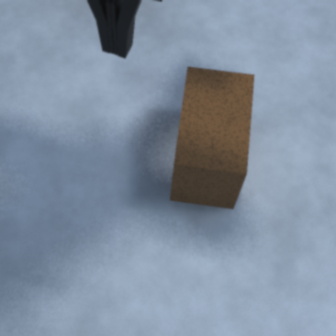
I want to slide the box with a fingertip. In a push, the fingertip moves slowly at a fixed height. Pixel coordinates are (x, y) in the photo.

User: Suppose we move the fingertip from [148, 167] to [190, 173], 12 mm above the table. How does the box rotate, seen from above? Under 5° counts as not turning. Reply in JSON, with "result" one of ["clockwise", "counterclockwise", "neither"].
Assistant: {"result": "counterclockwise"}
